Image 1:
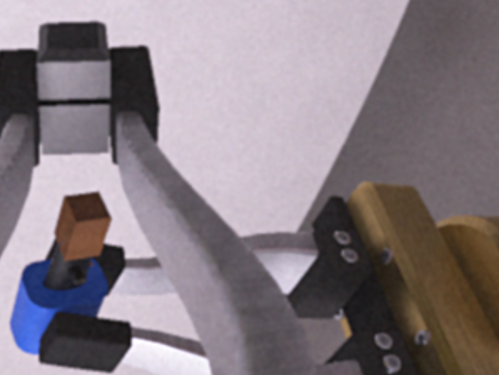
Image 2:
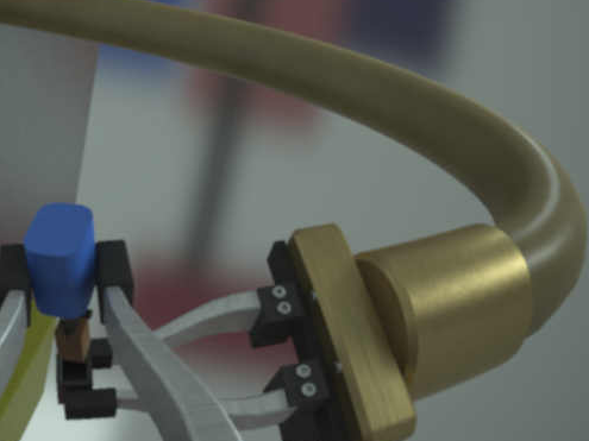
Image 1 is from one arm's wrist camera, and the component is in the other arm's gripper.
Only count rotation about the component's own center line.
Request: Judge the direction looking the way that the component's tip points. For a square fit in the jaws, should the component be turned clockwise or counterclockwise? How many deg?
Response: 18° counterclockwise
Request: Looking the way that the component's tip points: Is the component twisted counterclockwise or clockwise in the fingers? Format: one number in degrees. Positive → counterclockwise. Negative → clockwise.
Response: -18
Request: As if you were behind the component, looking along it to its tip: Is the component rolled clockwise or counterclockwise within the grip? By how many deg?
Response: 18° clockwise
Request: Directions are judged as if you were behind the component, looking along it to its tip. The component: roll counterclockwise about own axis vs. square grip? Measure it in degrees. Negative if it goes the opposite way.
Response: -18
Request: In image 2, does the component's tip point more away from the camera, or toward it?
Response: away
